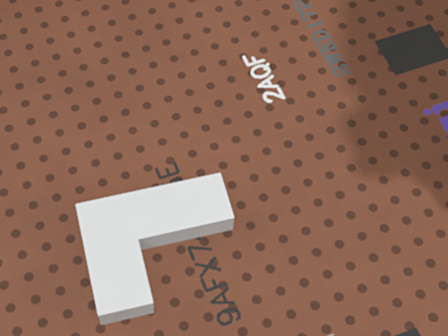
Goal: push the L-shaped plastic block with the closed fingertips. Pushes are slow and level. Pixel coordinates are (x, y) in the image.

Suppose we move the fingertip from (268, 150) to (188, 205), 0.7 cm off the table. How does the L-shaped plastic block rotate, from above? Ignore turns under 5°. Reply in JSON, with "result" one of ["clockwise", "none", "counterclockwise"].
{"result": "none"}
